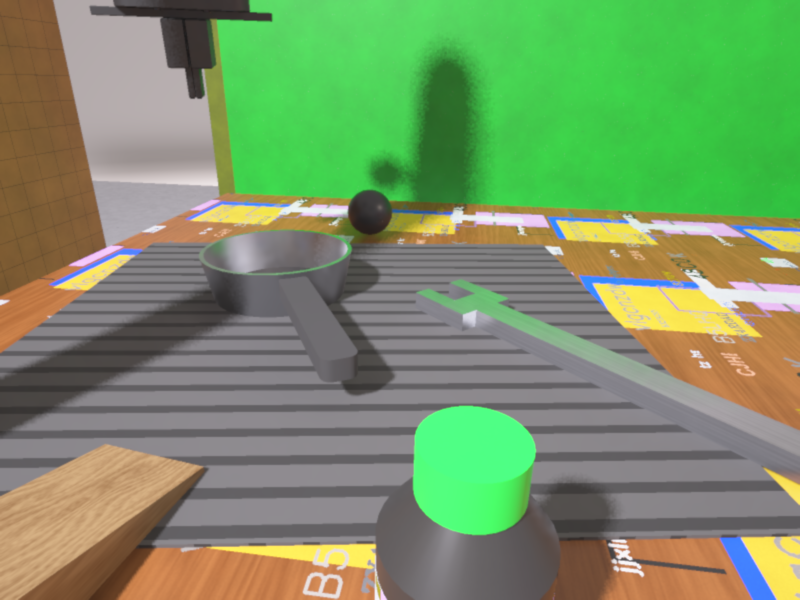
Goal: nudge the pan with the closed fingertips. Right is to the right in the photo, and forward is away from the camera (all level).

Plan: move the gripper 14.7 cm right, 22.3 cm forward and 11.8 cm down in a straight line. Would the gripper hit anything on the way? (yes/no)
no
